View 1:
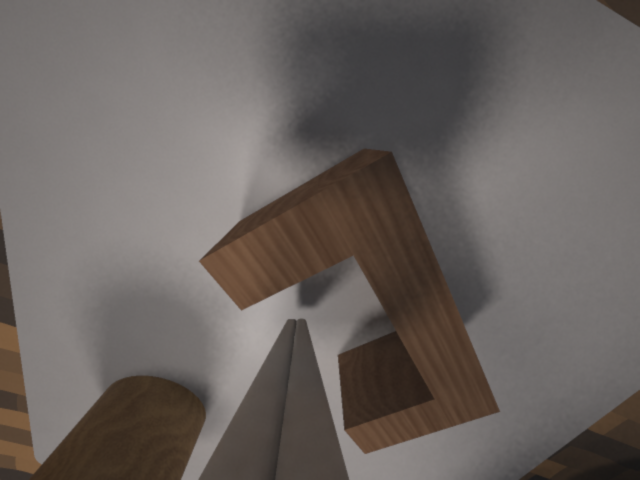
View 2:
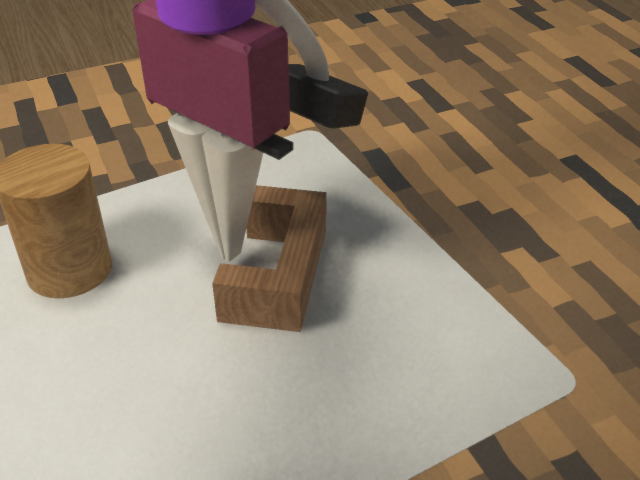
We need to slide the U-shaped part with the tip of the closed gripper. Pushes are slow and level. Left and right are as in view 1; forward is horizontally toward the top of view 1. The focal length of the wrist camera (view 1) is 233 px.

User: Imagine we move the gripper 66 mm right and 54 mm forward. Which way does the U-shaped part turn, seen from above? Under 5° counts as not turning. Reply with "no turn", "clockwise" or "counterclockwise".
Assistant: clockwise
